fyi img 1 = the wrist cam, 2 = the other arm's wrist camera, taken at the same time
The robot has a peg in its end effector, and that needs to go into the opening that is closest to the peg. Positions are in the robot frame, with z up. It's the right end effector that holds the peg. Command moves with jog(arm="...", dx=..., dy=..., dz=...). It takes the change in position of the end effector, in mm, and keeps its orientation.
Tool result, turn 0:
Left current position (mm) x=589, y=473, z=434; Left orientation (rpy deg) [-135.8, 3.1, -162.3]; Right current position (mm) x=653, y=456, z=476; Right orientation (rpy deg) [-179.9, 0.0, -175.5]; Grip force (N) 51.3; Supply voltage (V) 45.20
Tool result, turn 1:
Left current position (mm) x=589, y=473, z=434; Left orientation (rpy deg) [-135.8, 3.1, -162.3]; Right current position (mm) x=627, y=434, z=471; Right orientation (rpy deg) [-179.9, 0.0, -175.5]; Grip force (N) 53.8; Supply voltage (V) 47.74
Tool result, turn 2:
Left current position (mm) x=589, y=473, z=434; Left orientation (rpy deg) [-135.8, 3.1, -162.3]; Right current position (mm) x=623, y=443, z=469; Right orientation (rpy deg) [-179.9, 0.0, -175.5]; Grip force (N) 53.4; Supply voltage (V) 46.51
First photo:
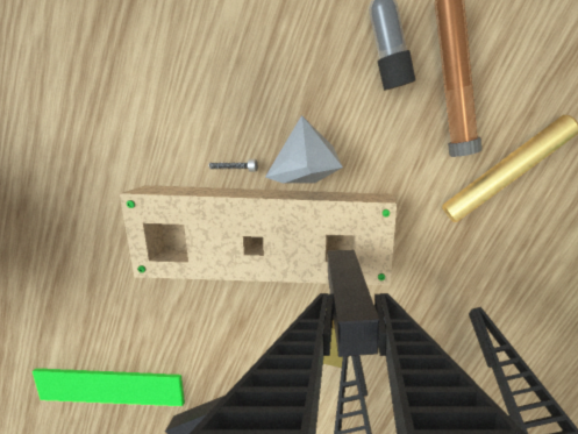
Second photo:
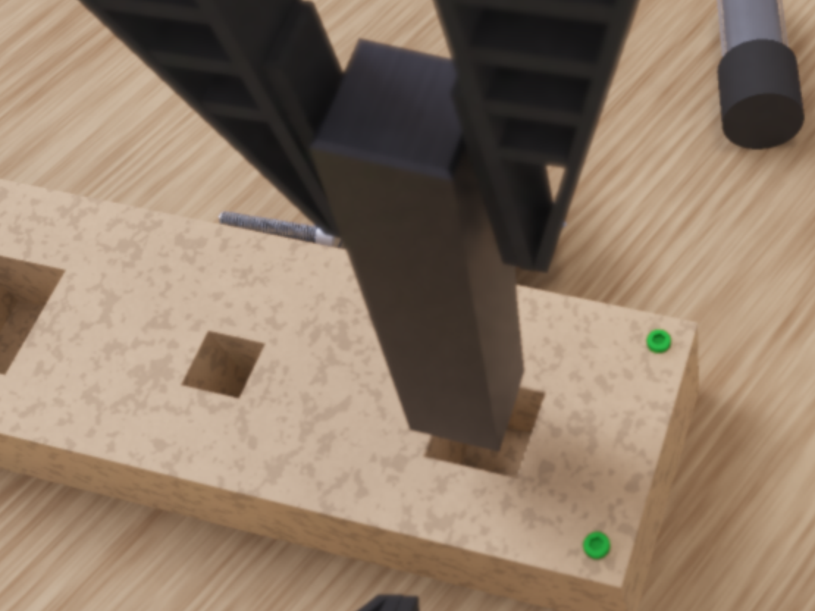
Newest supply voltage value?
46.51 V
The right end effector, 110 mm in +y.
jog(arm="right", dx=0, dy=110, dz=0)
